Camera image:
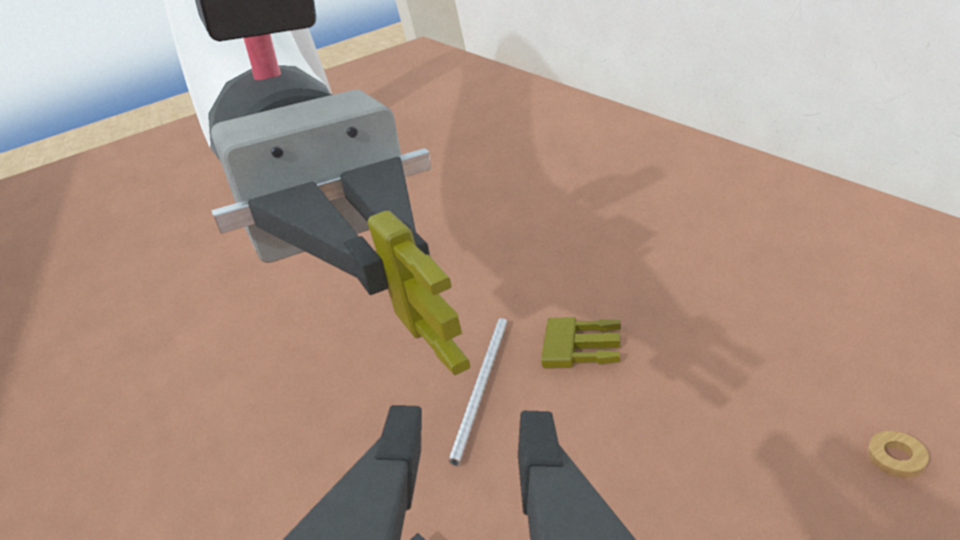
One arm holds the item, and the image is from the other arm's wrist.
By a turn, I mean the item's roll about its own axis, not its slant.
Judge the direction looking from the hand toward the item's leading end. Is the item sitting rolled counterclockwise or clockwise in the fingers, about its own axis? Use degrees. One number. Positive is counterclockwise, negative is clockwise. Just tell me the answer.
-3
